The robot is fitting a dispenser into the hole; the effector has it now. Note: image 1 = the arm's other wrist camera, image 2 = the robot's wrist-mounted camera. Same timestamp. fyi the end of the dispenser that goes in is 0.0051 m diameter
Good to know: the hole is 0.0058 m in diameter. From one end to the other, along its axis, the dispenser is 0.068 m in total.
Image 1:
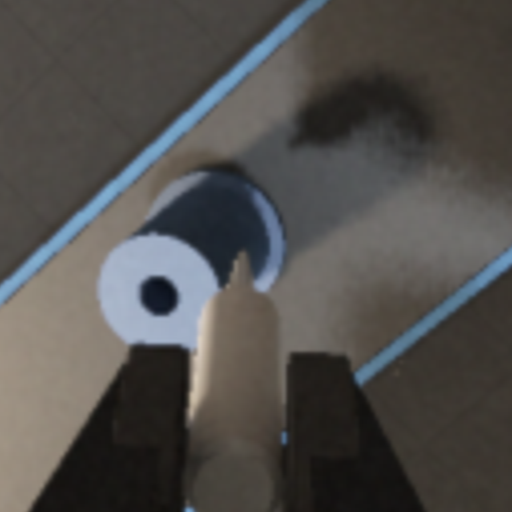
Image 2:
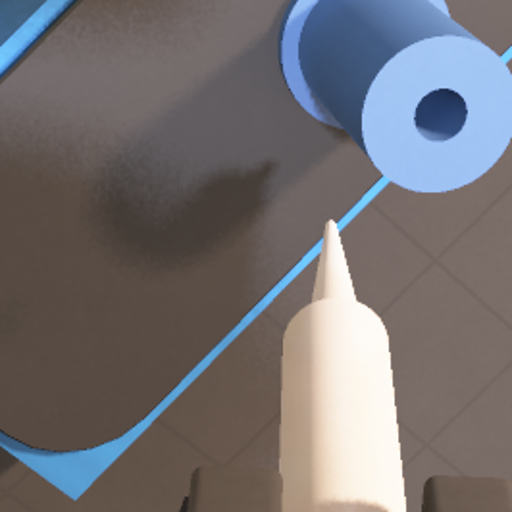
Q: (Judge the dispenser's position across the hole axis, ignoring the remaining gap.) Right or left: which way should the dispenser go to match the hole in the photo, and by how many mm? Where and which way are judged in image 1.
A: Left, 13.0 mm
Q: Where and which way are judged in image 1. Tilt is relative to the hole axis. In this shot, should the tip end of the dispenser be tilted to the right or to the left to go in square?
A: It should be tilted to the right.
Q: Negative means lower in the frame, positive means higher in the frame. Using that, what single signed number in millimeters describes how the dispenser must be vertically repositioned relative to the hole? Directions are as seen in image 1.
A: -9.0 mm
